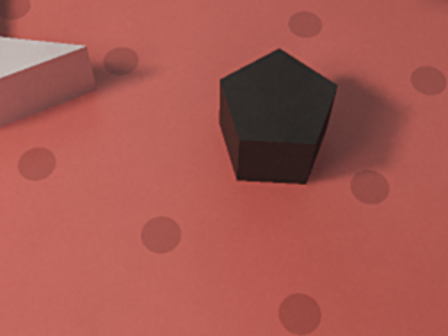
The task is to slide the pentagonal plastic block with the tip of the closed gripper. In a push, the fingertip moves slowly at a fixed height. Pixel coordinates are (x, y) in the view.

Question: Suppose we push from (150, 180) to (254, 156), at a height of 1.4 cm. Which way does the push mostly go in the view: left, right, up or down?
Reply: right

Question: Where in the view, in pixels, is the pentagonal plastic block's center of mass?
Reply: (275, 120)

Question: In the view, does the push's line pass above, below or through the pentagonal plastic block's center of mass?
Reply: Below it

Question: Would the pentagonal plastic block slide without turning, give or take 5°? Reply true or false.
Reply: false
